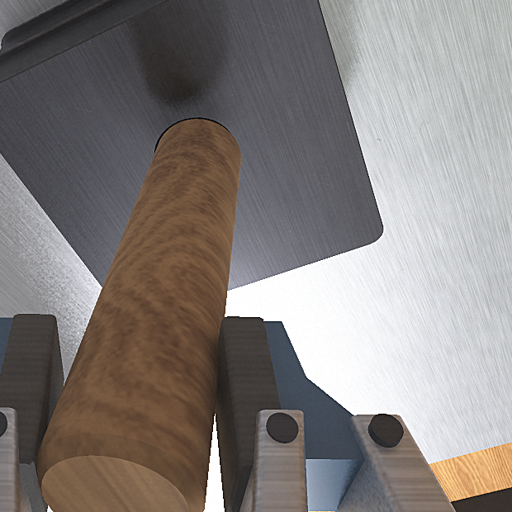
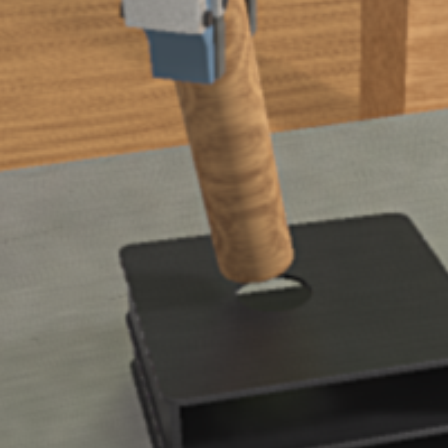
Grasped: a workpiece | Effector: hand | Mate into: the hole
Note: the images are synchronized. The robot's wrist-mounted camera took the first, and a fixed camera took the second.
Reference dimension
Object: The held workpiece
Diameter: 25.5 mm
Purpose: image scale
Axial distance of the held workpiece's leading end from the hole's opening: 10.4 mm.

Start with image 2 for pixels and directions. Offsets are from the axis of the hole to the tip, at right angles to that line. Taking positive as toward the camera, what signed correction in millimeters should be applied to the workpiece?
+1.5 mm
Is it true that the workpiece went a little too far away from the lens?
Yes
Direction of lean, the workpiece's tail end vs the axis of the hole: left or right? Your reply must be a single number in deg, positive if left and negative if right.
8.0
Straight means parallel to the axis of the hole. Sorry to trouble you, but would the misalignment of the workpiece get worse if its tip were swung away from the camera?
Yes
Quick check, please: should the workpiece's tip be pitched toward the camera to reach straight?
Yes
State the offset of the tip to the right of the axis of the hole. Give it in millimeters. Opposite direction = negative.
-5.6
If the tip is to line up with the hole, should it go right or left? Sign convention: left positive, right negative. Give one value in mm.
-5.6
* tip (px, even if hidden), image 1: [198, 156]
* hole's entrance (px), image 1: [195, 154]
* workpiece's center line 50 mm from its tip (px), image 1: [175, 252]
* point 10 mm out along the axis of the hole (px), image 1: [197, 171]
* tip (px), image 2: [256, 263]
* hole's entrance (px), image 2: [273, 292]
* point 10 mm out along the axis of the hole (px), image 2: [273, 266]
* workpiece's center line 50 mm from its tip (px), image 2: [229, 139]
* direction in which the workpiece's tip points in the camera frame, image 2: [0.10, 0.71, 0.70]
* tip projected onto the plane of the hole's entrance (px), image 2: [257, 290]
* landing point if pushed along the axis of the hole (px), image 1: [196, 138]
